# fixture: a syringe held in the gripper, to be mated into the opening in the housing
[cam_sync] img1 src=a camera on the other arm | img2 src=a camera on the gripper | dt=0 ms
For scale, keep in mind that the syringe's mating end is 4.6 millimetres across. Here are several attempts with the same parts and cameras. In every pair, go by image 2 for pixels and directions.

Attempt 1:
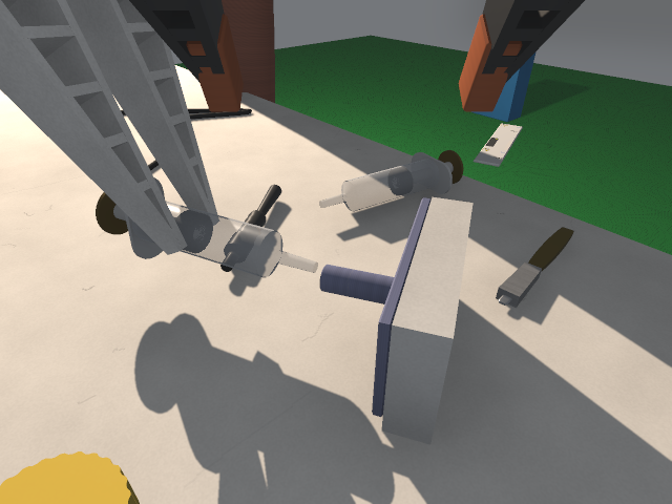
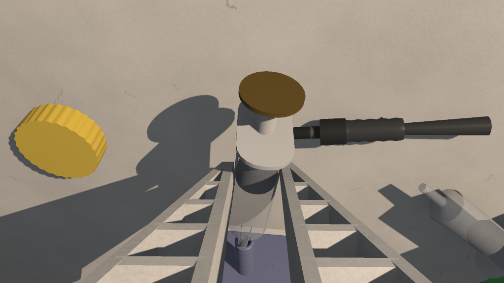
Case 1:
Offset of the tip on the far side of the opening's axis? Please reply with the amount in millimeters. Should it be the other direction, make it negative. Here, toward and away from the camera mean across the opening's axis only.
-3.4
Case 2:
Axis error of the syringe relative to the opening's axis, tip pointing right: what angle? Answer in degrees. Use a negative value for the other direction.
-7
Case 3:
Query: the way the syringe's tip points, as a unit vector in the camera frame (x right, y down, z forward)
[-0.11, 0.70, 0.71]

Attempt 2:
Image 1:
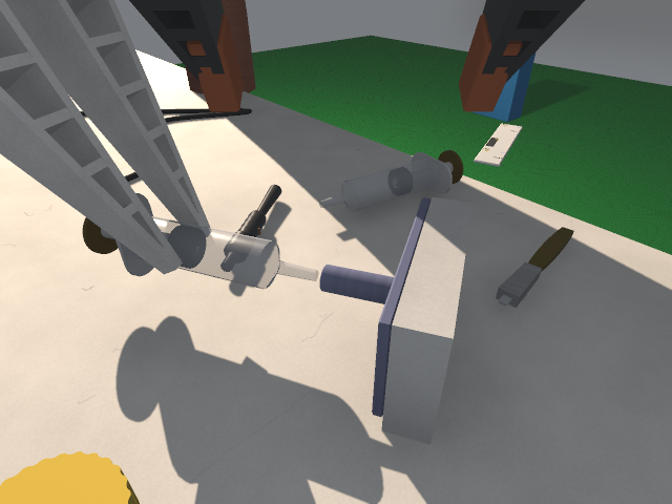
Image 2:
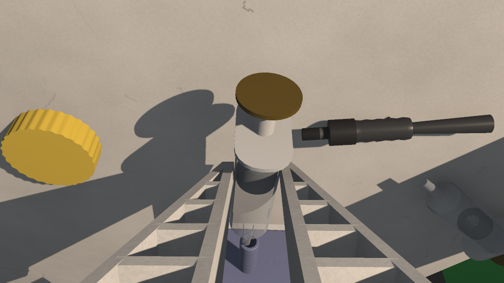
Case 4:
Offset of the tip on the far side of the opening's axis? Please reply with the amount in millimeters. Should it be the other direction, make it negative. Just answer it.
-1.6
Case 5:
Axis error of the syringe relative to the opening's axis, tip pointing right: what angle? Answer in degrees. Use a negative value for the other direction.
-2
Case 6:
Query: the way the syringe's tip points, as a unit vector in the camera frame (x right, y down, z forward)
[-0.09, 0.68, 0.73]

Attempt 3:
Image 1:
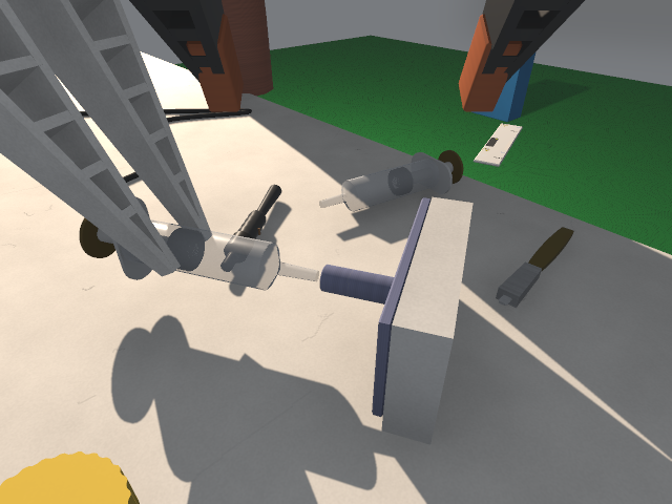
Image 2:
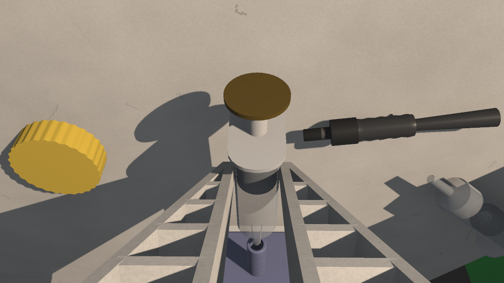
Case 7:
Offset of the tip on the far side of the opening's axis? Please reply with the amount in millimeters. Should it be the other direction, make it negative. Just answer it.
0.0
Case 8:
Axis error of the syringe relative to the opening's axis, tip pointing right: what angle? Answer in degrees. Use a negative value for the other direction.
0
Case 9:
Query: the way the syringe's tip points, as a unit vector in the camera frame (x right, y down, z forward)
[0.01, 0.68, 0.74]

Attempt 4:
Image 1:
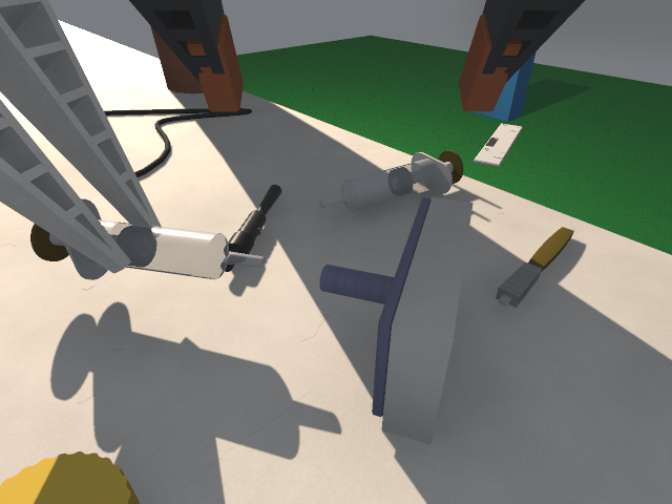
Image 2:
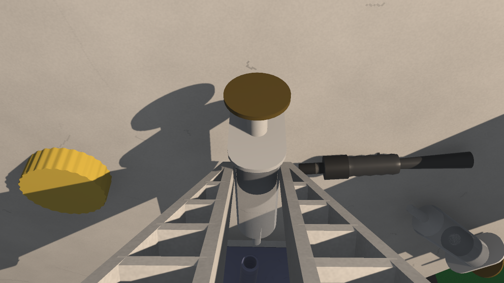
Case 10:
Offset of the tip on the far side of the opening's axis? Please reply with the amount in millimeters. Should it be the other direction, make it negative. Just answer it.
+0.2
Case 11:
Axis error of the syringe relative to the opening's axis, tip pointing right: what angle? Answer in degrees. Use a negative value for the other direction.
+4
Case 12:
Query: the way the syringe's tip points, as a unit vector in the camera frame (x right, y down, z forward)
[0.01, 0.68, 0.74]

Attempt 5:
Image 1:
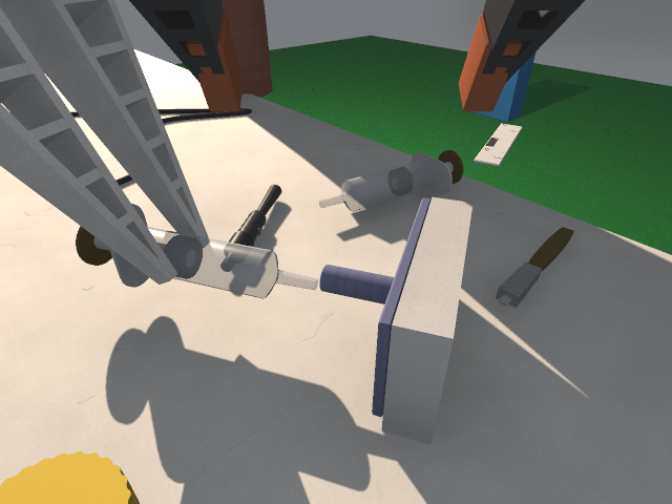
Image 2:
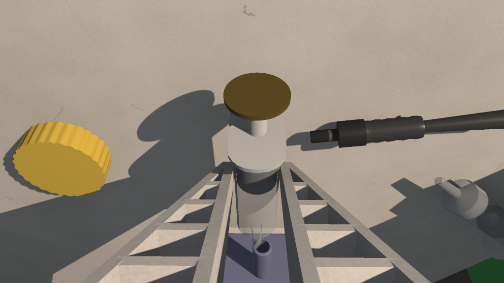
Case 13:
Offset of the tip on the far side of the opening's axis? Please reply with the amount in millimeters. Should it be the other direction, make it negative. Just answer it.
+1.3
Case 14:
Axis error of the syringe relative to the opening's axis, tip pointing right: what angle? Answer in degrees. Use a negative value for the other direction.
0
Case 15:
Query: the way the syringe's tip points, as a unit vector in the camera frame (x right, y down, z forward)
[0.01, 0.68, 0.74]
